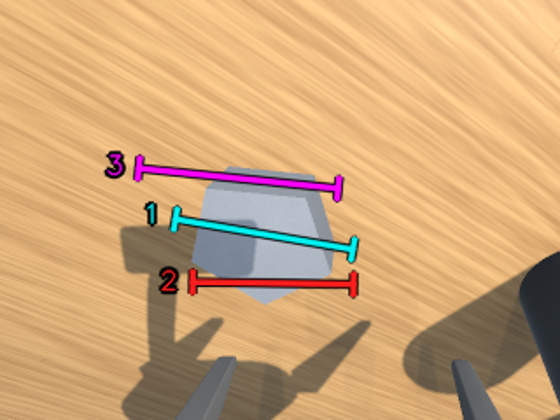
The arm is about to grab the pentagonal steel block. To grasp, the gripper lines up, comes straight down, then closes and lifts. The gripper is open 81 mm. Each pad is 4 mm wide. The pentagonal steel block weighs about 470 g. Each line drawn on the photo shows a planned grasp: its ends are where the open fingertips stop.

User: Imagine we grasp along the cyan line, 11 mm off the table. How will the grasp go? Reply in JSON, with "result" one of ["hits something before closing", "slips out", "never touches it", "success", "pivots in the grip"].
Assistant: {"result": "success"}
